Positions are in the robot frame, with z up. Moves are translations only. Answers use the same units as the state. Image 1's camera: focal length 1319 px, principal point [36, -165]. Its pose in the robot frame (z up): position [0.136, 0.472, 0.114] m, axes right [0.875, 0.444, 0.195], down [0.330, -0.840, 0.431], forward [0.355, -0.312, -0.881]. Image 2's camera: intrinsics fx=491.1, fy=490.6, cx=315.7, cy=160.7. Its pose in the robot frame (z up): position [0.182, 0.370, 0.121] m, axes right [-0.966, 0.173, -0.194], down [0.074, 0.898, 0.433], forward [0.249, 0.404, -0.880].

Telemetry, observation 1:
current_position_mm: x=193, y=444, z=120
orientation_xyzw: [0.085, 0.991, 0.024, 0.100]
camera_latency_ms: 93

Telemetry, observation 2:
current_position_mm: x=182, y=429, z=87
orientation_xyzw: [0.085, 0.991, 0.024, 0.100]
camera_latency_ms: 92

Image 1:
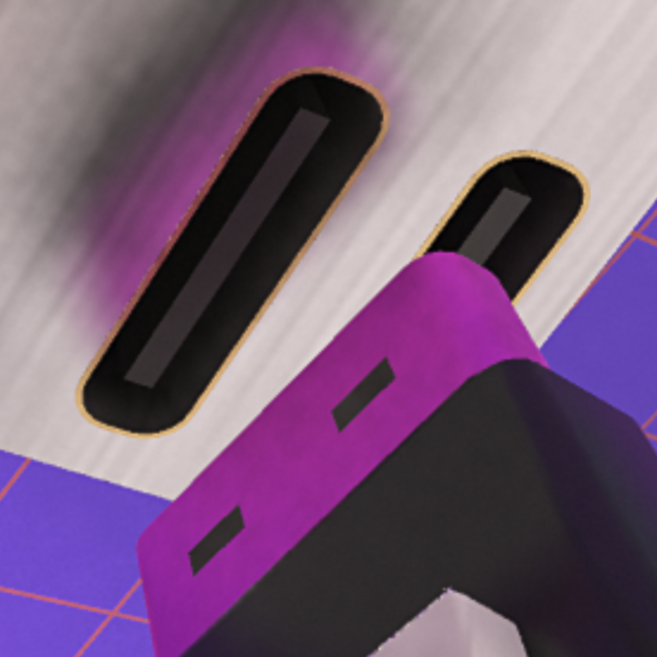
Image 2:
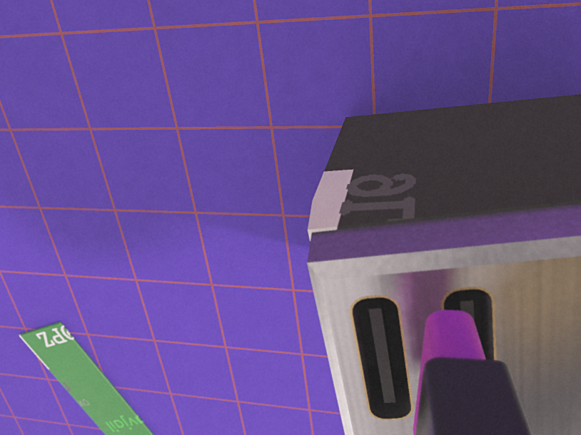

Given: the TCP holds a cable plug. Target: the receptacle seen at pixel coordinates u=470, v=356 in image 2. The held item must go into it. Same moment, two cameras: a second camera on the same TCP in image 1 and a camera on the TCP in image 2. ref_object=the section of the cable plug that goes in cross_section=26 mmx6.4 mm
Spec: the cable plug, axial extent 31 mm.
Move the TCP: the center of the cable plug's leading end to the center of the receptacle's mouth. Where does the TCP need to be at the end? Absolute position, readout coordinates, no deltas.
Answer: x=177, y=432, z=80

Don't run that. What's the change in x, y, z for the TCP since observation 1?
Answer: x=-11, y=-15, z=-33

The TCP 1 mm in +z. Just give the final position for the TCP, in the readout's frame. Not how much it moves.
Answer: x=182, y=429, z=88
